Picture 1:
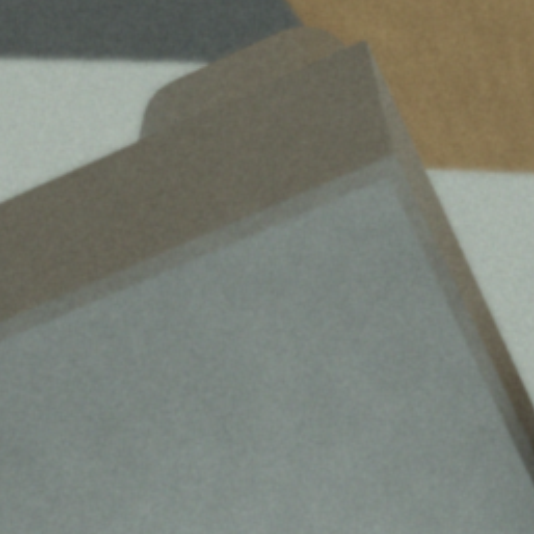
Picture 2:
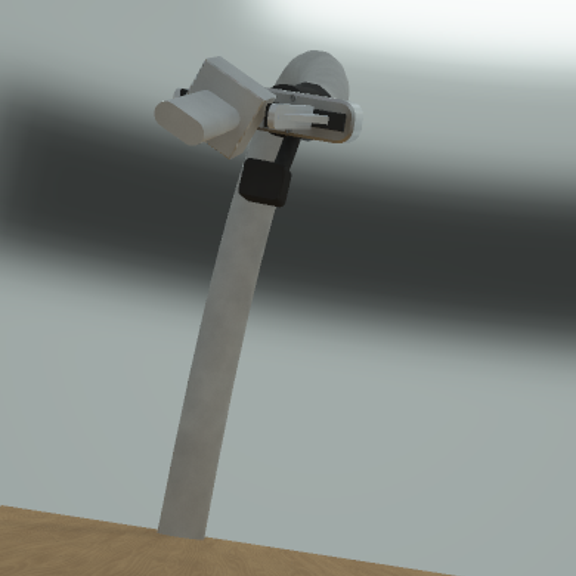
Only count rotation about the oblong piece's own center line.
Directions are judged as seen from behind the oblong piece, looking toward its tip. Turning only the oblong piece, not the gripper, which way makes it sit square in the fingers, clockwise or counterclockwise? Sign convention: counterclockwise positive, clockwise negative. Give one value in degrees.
-25.7

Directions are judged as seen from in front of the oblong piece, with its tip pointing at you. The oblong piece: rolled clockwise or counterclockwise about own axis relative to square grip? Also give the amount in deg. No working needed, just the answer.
25.7° clockwise

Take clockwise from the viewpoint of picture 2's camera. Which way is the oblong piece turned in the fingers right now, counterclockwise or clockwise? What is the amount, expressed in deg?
25.7° clockwise

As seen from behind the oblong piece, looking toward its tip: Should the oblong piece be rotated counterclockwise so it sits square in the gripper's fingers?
No
